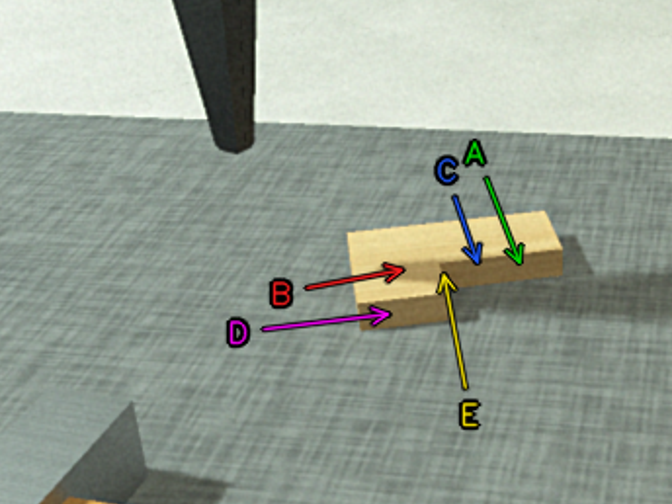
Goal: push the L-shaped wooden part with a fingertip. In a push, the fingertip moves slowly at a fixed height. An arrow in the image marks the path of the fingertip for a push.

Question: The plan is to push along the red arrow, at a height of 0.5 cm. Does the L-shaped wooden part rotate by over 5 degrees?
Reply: No

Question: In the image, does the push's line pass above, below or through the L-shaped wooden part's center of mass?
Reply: Through it

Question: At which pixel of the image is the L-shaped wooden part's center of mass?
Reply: (442, 262)

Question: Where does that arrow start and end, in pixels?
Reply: From (306, 288) to (401, 270)
